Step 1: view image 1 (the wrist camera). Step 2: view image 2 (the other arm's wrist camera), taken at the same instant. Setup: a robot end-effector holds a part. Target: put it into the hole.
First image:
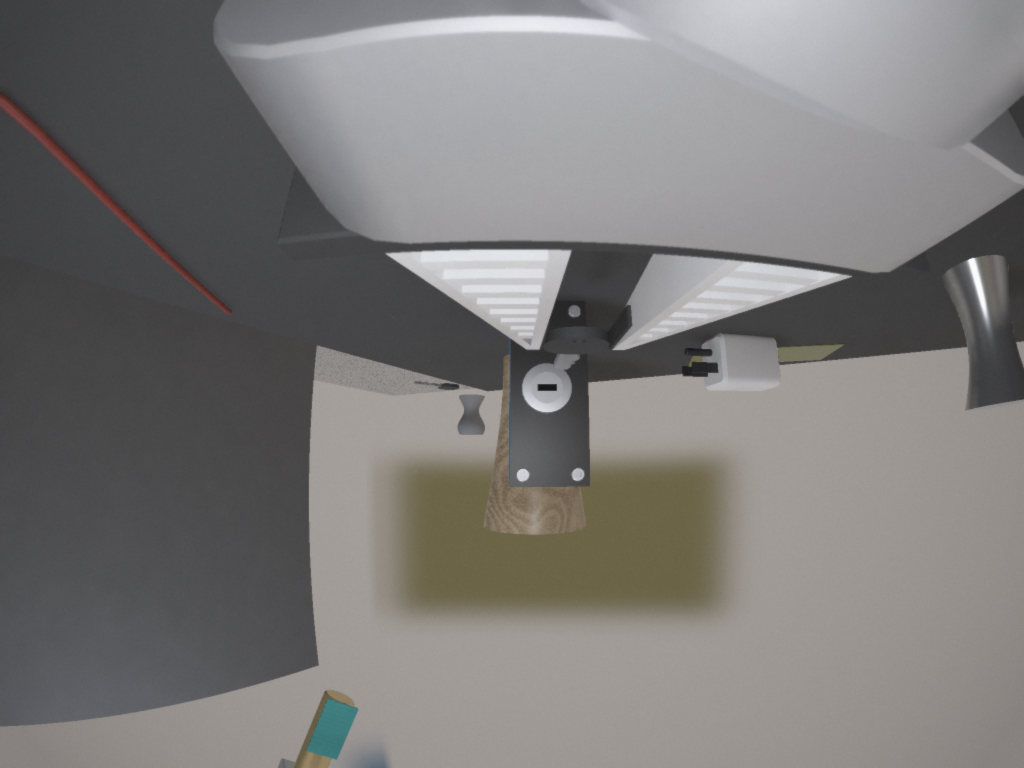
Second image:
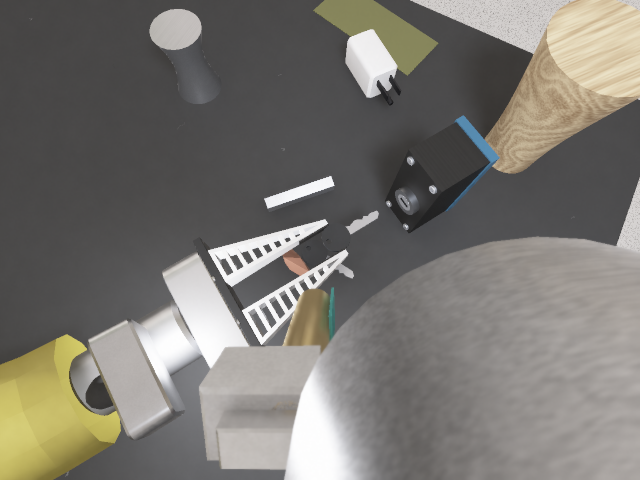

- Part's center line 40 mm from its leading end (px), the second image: (332, 239)
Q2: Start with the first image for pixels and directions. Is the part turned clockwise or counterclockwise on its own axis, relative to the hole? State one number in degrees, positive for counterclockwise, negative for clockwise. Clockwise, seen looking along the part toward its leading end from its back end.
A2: 0
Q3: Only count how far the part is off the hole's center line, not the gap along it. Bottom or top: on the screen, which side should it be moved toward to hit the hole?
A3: bottom
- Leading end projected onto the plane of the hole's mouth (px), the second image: (398, 199)
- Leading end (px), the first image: (563, 366)
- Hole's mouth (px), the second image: (404, 202)
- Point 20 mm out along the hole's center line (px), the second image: (381, 216)
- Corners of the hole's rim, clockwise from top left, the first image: (537, 384), (556, 384), (557, 390), (537, 390)
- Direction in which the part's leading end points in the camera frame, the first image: [0.00, 0.18, 0.98]
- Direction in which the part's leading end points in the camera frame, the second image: [0.84, -0.51, 0.17]
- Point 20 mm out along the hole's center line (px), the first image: (550, 379)
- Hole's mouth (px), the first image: (547, 387)
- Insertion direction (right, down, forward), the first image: [0.00, 0.18, 0.98]
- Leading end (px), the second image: (377, 212)
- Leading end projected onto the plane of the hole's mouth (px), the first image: (558, 376)
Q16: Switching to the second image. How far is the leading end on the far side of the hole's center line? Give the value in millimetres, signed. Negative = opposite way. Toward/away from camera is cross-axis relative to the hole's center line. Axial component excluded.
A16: +6.1
